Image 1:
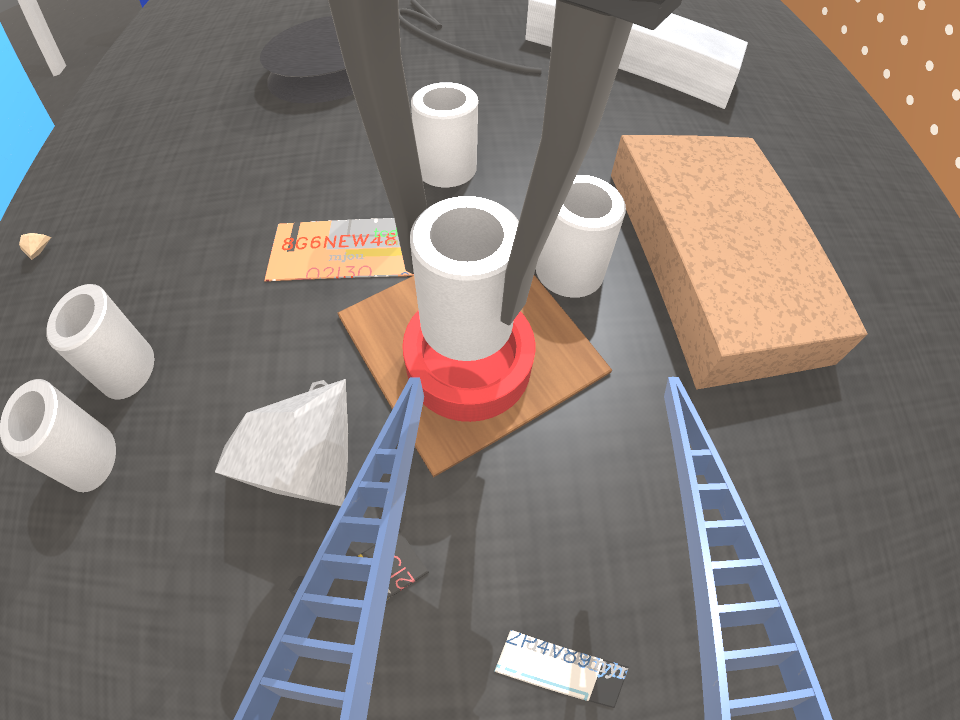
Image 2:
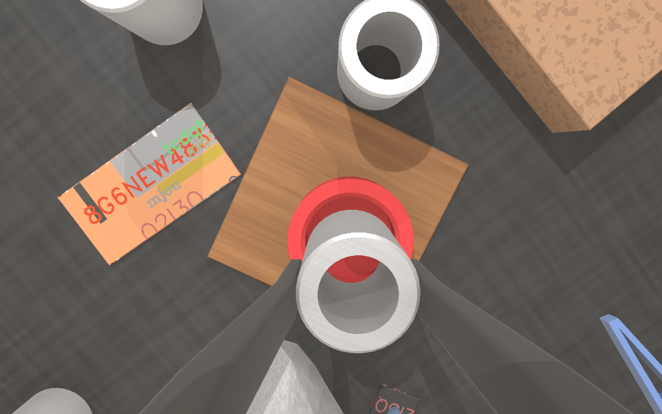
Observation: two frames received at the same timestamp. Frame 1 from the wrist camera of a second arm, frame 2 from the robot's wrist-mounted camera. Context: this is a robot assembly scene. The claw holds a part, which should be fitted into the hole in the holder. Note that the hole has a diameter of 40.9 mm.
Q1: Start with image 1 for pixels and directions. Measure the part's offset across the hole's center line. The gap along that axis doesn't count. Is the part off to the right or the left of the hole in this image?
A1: The left
